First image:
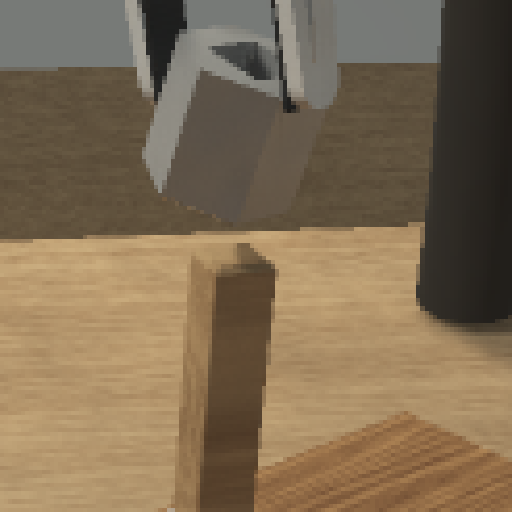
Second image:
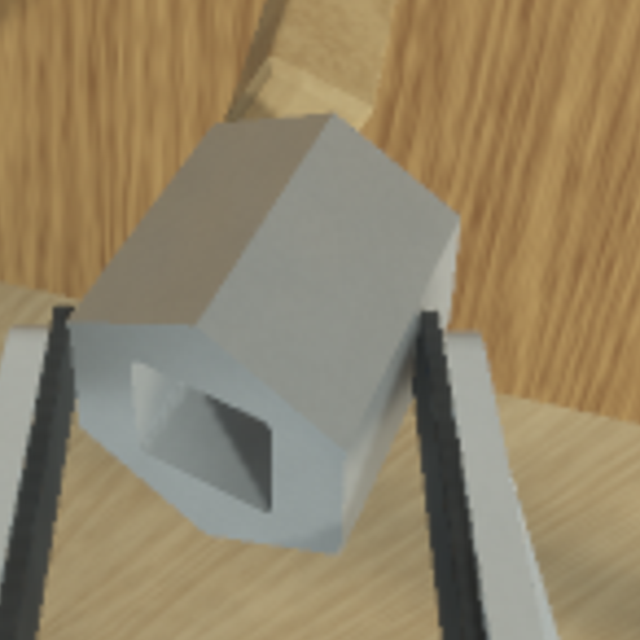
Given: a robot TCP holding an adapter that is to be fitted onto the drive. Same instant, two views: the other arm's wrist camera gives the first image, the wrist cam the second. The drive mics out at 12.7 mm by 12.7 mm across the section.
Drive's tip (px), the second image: [294, 125]
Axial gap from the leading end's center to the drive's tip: 12.2 mm
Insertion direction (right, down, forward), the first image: [-0.03, 0.92, 0.40]
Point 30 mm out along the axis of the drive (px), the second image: [229, 363]
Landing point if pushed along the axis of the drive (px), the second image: [351, 133]
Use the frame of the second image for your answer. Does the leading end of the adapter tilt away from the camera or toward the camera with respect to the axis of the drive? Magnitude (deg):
Toward, 4°
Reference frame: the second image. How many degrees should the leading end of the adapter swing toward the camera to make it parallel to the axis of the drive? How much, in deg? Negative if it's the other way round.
-4
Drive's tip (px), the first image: [234, 254]
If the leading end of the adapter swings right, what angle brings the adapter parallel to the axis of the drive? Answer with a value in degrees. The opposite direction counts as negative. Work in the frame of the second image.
-15
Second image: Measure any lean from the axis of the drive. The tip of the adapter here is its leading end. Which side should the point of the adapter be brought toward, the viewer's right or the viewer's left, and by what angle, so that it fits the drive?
The viewer's left, 15°
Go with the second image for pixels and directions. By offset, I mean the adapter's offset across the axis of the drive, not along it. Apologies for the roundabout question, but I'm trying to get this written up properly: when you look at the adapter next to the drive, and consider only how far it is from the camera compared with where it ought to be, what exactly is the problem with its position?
It's too close to the camera
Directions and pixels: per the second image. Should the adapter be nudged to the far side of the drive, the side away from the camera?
Yes
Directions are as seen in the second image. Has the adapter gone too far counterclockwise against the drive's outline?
Yes
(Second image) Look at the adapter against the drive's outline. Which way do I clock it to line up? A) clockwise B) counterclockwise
A
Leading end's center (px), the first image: [214, 185]
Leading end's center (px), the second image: [331, 219]
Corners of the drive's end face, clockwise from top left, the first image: [197, 247], [248, 243], [271, 262], [219, 266]
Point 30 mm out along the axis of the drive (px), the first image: [247, 98]
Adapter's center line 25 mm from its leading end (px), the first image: [254, 64]
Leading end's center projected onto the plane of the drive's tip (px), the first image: [209, 246]
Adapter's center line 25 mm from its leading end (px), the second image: [206, 430]
